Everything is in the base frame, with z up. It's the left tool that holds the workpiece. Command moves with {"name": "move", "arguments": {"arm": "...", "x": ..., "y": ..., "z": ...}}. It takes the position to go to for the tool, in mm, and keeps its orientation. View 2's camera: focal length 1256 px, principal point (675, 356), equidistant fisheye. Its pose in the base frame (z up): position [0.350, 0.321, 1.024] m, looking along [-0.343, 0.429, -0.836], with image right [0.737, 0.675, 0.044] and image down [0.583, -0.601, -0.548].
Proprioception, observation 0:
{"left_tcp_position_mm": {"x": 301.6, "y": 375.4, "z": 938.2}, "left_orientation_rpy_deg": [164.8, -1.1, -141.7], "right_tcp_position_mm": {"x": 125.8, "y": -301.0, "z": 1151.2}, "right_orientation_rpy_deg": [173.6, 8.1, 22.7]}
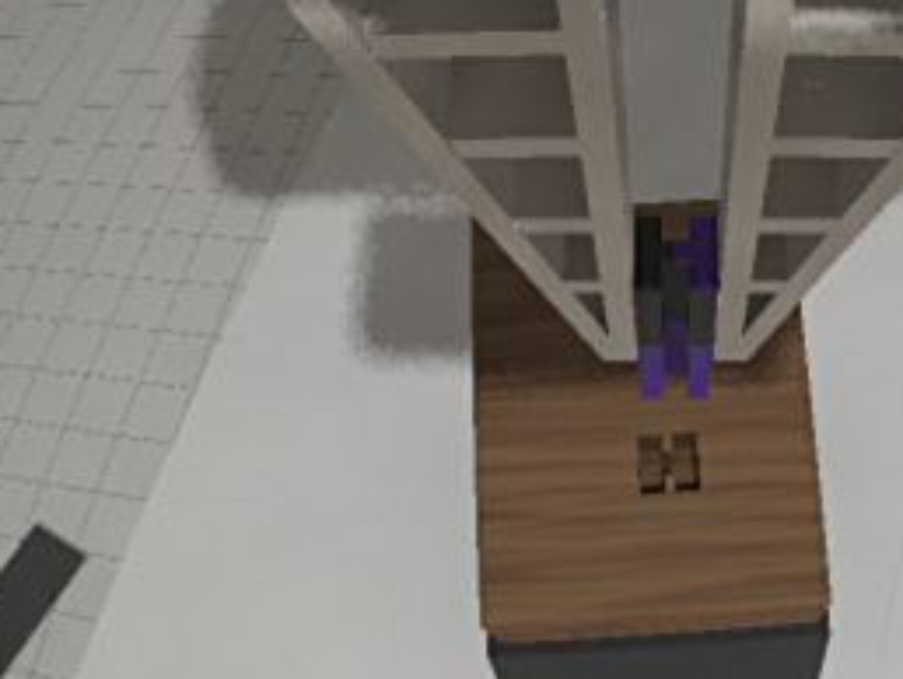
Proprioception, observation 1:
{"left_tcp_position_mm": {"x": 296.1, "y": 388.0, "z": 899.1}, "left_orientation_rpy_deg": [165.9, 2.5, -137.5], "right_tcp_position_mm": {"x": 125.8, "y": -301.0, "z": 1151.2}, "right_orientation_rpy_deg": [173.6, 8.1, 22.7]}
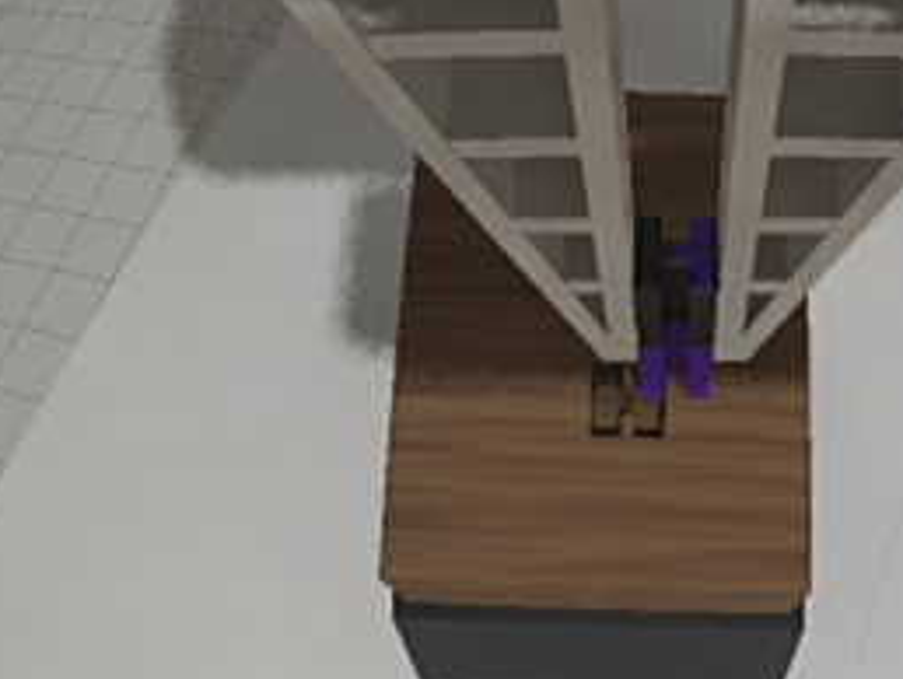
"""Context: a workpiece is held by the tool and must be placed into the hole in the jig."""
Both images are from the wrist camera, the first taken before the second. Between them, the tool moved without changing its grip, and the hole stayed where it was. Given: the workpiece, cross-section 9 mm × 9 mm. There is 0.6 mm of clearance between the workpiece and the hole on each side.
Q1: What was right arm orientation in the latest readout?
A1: [173.6, 8.1, 22.7]
